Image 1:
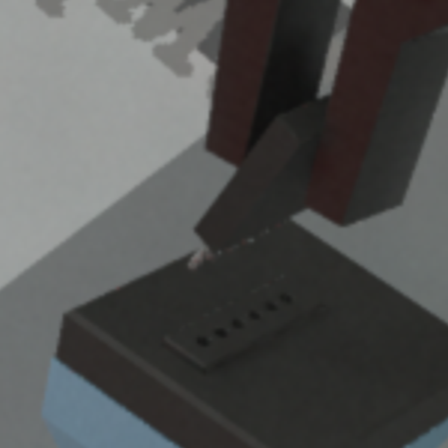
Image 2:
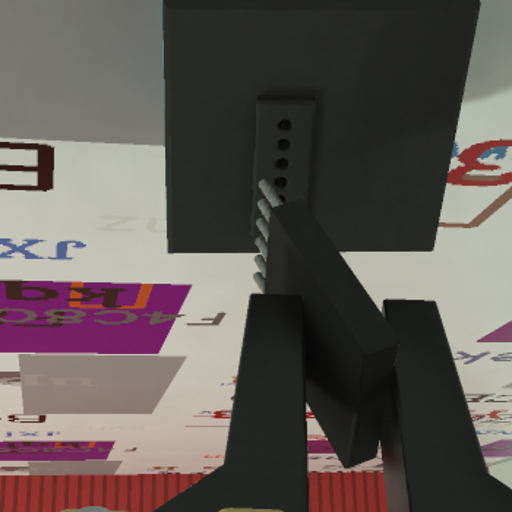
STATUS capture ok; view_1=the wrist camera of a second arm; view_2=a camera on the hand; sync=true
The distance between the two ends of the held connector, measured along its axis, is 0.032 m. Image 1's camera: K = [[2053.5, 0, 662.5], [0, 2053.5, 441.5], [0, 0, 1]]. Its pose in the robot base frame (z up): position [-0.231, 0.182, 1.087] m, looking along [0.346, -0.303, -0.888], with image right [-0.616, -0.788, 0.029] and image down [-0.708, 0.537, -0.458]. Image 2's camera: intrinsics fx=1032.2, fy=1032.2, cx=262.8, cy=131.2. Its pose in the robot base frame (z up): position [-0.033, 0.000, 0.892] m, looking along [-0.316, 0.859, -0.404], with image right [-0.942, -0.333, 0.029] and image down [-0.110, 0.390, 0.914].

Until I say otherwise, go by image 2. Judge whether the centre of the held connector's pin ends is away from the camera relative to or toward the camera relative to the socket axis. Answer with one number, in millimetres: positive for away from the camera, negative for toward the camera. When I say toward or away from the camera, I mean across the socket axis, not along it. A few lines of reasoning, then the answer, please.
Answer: Image 2: leading end at (260, 230), socket at (281, 173)
Image 1: leading end at (236, 243), socket at (246, 318)
Let g be the gap along the axis, d the offset away from image 2's camera, and s the offset to the right in image 2
s ≈ -3.9 mm
In image 2 it looks 7.5 mm out along the axis: 0.64 g + 0.77 d + 0.02 s = 7.5
In image 1 it looks 9.7 mm out along the axis: 0.81 g - 0.53 d - 0.26 s = 9.7
Solving: g = 11.1 mm, d = 0.6 mm
Answer: +0.6
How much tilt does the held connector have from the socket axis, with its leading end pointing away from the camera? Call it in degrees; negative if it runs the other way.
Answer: -4
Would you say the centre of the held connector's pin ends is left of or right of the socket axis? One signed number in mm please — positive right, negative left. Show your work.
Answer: Leading end at (260, 230), socket at (281, 173)
Gap along the axis ≈ 11.2 mm
Pushed straight in, it lands at (255, 179)
Its miss has a component of 26.4 px left
Scale that way ≈ 6.83 px/mm
Offset = 26.4 / 6.83 = 3.9 mm
Answer: -3.9
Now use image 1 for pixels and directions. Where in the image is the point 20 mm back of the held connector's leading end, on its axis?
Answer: (302, 158)
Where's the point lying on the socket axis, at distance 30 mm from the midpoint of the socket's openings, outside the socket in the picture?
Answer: (291, 141)
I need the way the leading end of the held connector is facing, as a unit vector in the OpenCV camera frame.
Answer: [-0.57, 0.49, 0.66]
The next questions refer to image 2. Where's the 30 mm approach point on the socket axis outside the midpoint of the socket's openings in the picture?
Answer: (299, 327)
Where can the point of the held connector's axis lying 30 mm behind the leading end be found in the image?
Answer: (363, 396)
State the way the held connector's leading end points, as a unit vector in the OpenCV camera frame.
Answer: [-0.41, -0.58, 0.70]
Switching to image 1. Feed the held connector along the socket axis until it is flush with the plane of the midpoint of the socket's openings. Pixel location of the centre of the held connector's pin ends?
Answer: (221, 307)
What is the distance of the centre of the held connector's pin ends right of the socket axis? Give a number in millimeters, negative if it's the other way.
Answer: -3.7
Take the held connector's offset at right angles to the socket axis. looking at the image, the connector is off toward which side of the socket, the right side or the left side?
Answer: the left side
